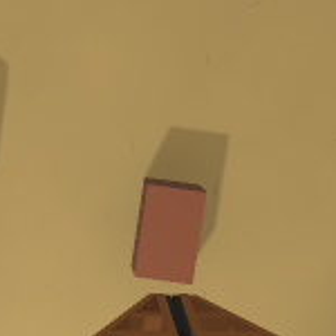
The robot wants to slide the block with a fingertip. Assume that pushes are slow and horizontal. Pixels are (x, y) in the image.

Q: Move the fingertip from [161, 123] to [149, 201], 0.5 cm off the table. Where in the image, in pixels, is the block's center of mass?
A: [167, 229]

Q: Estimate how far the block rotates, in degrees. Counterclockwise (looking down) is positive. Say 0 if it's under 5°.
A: 8
